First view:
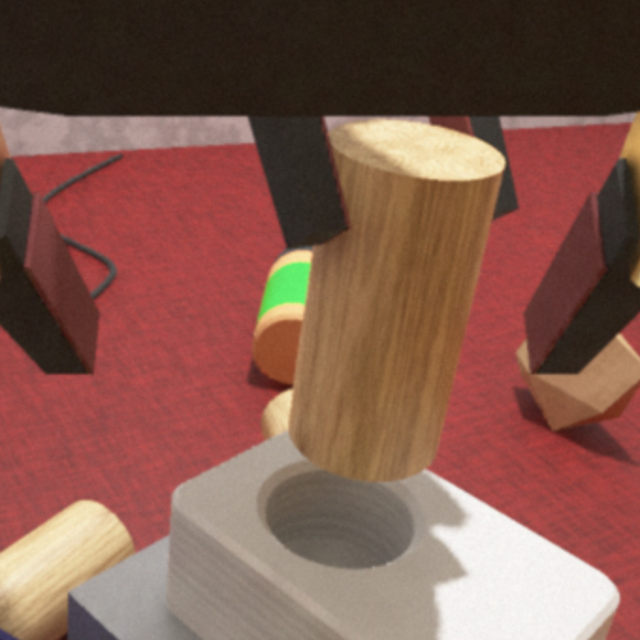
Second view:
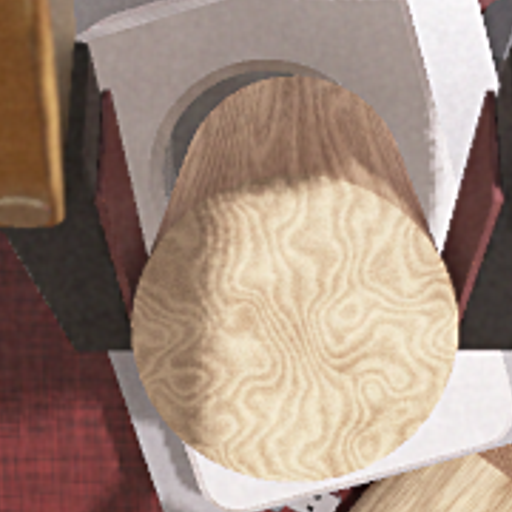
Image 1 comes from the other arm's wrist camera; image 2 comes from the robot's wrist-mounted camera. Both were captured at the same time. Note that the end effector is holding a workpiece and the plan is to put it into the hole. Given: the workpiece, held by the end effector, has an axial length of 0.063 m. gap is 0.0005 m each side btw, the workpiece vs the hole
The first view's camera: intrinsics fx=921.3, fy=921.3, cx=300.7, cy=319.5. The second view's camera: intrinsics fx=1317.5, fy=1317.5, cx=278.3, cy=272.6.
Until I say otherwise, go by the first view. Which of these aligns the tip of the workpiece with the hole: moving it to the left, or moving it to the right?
Left
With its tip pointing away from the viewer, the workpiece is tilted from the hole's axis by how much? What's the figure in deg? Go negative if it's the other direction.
1
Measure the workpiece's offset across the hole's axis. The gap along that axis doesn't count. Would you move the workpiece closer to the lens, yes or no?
Yes
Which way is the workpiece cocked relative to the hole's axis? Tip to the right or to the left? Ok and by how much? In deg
0°
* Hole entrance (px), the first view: x=341, y=509
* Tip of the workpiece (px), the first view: x=362, y=433
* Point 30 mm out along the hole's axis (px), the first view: x=361, y=392
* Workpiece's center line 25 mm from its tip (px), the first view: x=381, y=331
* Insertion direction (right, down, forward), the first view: [-0.12, 0.88, 0.46]
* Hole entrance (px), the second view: x=266, y=177
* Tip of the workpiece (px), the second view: x=293, y=187
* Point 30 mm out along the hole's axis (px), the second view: x=264, y=221
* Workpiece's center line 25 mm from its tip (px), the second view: x=293, y=232
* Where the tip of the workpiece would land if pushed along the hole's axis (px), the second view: x=292, y=164
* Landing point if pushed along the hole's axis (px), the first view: x=351, y=499
